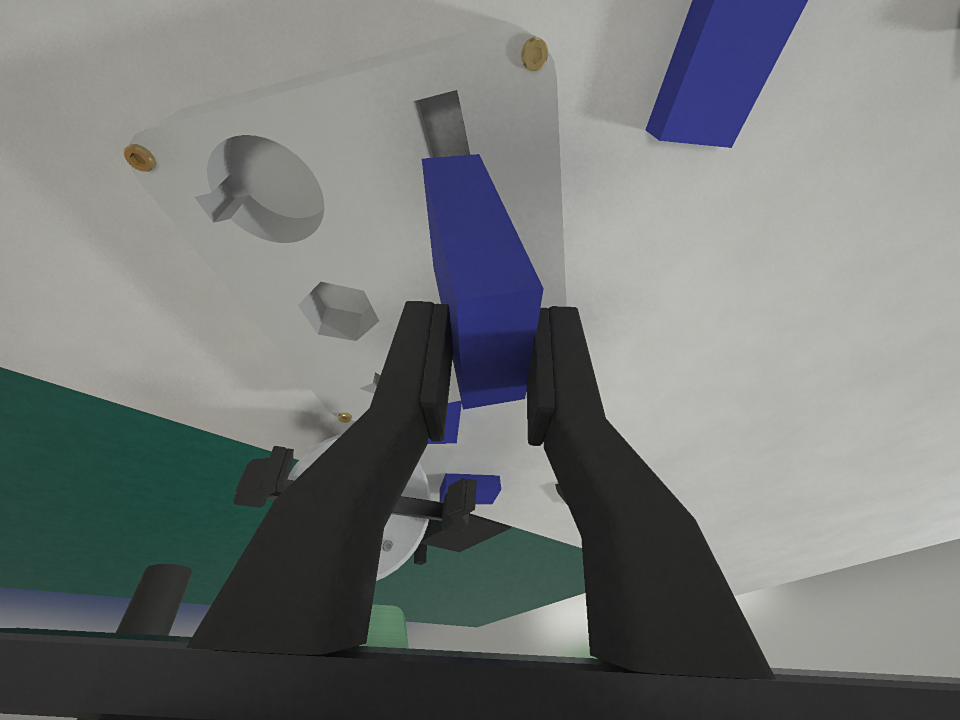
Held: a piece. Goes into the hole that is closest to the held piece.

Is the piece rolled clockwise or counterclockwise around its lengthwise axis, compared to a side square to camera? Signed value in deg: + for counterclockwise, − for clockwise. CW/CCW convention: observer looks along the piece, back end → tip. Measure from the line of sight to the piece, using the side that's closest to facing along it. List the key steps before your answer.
Across its tip, its midline runs from (428, 219) to (479, 214)
Square to the camera, that would run from (429, 224) to (478, 208)
So it's rolled about 13° clockwise
Final answer: -13
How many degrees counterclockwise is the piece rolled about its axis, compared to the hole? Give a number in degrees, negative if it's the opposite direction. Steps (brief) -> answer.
Across its tip, its midline runs from (428, 219) to (479, 214)
Matched to the hole, that would run from (429, 224) to (478, 209)
So it's rolled about 11° clockwise
Final answer: -11
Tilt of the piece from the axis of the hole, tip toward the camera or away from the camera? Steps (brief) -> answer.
If it were straight, the piece would be seen about 25° from end-on
It's seen about 30° from end-on
Its back end leans 30 - 25 = 5° away from the camera, so its tip points toward the camera
Final answer: toward
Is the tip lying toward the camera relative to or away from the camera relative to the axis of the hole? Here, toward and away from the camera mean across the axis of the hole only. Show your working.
Tip at (453, 216), hole at (447, 149)
Gap along the axis ≈ 37.0 mm
Pushed straight in, it lands at (448, 160)
Its miss has a component of 10.6 px away from the camera
Scale that way ≈ 3.76 px/mm
Offset = 10.6 / 3.76 = 2.8 mm
Final answer: away
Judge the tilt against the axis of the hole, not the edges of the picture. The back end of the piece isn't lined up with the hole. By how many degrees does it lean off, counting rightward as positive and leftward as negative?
+6°
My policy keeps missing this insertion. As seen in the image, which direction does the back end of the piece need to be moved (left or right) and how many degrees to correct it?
Left, 6 degrees
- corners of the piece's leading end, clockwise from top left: (421, 158), (479, 154), (479, 262), (433, 267)
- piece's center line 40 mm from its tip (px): (493, 345)
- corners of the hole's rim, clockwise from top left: (412, 101), (457, 89), (477, 190), (439, 199)
